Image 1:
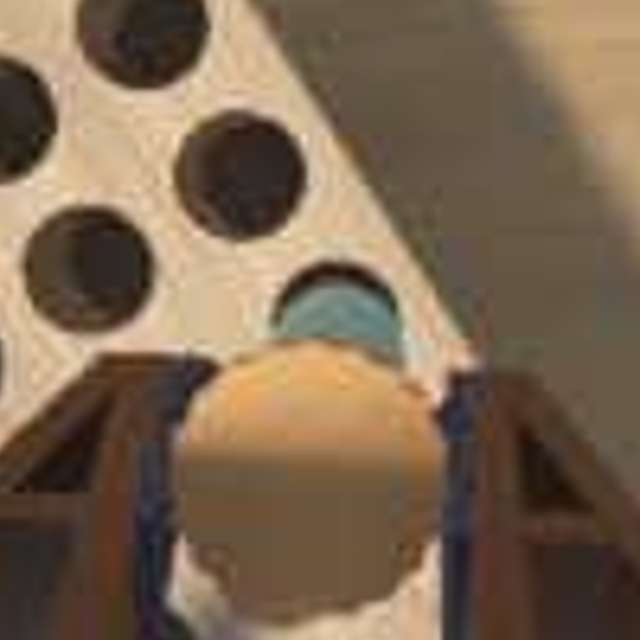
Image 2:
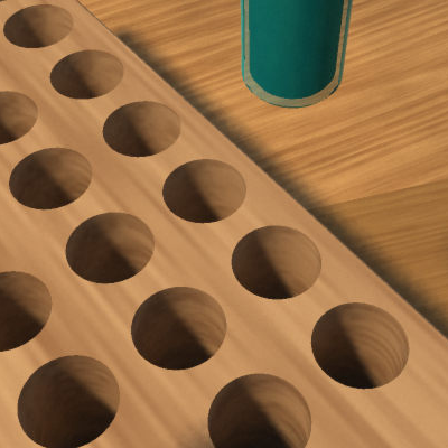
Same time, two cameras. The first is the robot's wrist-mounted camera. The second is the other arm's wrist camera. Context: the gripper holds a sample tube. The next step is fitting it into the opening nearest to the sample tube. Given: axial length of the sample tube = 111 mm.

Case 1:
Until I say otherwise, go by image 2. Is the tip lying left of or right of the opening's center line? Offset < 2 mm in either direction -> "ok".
ok
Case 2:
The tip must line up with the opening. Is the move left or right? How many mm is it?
left, 1 mm
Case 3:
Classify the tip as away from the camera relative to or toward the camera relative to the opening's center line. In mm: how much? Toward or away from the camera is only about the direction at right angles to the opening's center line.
away, 1 mm
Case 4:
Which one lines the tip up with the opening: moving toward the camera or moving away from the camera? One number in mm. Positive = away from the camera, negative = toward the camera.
-1
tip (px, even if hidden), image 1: (338, 347)
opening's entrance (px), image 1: (336, 325)
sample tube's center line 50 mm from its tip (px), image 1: (329, 391)
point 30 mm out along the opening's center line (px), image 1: (333, 340)
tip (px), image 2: (291, 76)
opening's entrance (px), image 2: (276, 261)
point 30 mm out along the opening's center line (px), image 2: (282, 159)
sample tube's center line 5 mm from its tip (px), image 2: (293, 48)
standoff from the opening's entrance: 47 mm
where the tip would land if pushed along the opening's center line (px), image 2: (280, 259)
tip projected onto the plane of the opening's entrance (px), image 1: (342, 322)
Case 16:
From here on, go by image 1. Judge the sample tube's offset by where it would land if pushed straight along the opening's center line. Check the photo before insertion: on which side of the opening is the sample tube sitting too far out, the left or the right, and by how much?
The right, 1 mm
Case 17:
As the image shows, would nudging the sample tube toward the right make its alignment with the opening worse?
Yes
